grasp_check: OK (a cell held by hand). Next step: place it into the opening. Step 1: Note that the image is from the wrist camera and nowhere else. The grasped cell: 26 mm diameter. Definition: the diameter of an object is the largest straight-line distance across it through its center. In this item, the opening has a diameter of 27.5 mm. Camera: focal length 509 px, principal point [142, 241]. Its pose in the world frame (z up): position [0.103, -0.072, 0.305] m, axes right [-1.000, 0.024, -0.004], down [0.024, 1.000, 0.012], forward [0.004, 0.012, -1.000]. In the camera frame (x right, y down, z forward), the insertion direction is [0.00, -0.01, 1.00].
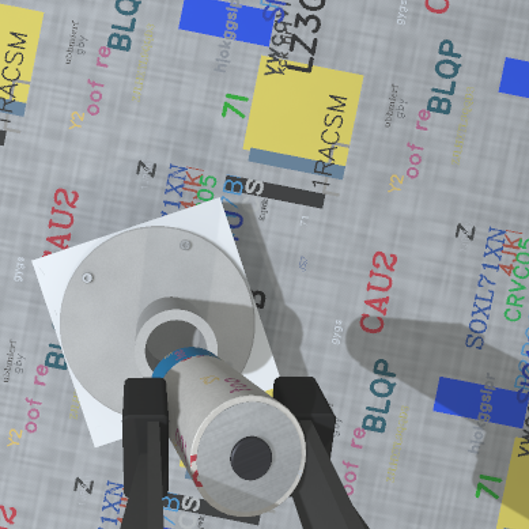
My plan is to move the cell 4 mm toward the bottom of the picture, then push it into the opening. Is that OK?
Not yet. Tilt the cell's rear end 9.6° left, pivoting on its tip. Then make that move, and push it straight in.
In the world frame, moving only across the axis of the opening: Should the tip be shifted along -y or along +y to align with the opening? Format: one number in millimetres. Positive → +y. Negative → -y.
+4
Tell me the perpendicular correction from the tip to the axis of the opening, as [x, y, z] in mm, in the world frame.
[0.2, 3.6, 0.0]
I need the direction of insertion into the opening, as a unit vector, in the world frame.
[0.00, 0.00, -1.00]
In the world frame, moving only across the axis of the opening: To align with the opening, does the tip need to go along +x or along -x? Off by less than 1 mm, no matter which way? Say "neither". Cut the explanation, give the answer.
neither
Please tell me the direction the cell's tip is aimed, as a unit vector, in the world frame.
[0.17, 0.00, -0.99]
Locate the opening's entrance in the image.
[176, 351]
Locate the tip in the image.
[190, 388]
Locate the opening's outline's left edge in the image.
[145, 350]
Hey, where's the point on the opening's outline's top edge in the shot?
[176, 319]
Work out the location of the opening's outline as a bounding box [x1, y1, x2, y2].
[145, 320, 207, 381]
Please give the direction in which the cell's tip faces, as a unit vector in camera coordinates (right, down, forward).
[-0.16, -0.01, 0.99]
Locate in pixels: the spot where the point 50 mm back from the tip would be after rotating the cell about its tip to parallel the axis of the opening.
[211, 459]
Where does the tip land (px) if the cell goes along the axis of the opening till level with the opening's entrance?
[176, 342]
